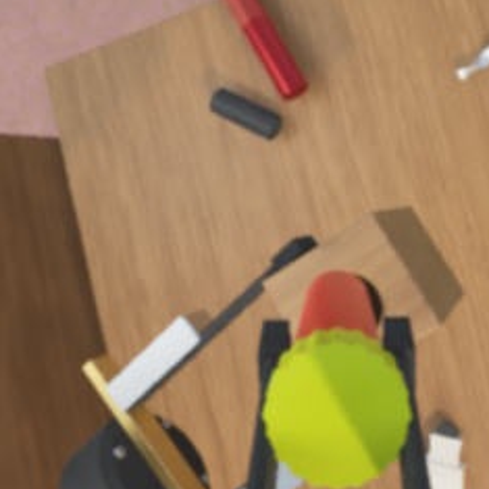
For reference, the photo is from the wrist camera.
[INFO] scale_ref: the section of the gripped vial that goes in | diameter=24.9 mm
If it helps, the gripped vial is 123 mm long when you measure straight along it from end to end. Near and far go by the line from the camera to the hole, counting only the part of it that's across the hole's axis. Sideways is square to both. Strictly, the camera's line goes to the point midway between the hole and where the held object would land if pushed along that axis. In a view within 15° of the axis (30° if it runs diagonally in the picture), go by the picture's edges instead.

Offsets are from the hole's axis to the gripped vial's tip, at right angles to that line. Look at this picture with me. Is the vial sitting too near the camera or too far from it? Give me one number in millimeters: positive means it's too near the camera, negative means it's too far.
+3 mm

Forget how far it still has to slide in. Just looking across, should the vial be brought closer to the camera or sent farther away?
farther away

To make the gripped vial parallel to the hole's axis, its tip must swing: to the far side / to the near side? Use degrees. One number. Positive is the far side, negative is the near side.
-13.5

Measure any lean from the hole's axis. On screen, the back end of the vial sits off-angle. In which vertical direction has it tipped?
Down

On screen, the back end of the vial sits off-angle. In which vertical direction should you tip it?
Up

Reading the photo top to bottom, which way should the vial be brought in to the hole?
Toward the bottom

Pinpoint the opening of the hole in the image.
[349, 308]

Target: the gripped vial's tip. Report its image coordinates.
[337, 301]

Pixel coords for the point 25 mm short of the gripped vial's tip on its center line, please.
[337, 315]

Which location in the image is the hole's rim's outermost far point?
[321, 324]

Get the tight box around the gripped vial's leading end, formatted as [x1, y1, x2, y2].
[308, 273, 365, 330]

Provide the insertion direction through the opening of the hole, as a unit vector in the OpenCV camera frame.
[0.27, 0.06, 0.96]

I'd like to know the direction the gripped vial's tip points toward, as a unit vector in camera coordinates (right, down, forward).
[-0.01, 0.03, 1.00]

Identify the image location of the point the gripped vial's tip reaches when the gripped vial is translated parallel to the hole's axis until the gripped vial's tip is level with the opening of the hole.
[350, 294]
